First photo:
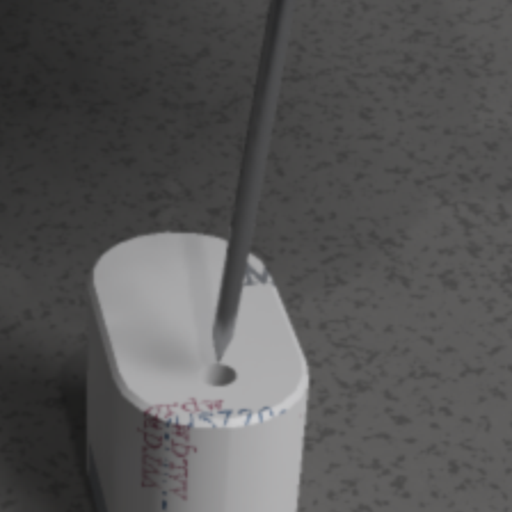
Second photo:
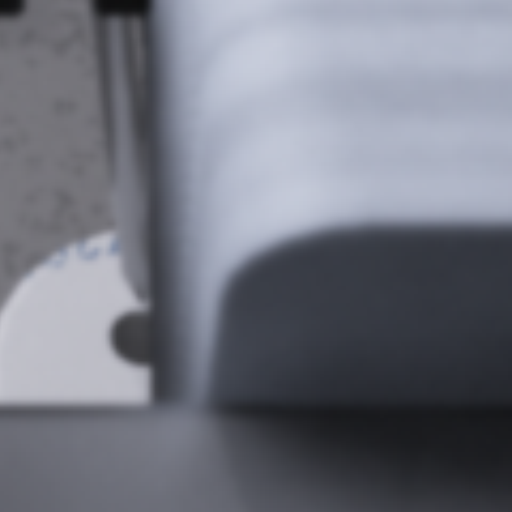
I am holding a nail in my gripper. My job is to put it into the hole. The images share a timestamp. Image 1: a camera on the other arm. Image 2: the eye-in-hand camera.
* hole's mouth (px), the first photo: [217, 374]
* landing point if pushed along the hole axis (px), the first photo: [216, 379]
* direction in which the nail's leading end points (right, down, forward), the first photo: [-0.14, 0.75, 0.65]
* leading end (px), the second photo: [142, 302]
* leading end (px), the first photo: [218, 361]
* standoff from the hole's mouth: 2 mm
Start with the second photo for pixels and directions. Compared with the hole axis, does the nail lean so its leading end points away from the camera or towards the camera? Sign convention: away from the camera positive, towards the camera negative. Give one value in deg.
1
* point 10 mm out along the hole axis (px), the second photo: [146, 241]
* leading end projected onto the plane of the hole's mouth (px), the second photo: [141, 325]
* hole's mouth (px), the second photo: [141, 337]
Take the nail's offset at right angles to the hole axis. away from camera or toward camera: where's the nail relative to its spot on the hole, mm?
away from camera, 1 mm
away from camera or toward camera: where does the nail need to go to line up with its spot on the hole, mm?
toward camera, 1 mm
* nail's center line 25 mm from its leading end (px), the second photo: [113, 34]
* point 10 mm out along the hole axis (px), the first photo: [222, 297]
